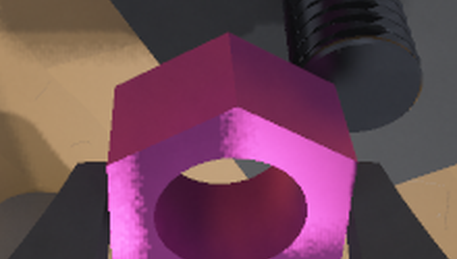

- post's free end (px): (359, 90)
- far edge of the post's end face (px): (361, 131)
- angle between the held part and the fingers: 10 degrees
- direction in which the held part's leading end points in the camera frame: [-0.06, -0.52, 0.85]
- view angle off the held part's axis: 40 degrees
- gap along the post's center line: 2.6 mm
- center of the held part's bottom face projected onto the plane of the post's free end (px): (223, 123)
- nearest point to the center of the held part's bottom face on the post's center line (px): (361, 100)
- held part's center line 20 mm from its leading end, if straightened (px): (225, 223)
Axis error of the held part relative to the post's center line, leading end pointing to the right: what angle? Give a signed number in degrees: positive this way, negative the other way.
-3
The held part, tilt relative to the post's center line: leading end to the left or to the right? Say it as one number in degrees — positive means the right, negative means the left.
-3
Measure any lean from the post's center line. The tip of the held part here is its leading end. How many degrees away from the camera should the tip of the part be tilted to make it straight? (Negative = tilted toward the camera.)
-6°
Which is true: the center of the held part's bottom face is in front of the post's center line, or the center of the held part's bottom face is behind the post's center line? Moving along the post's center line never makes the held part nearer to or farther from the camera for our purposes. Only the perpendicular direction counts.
behind
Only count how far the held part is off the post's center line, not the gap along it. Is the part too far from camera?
Yes
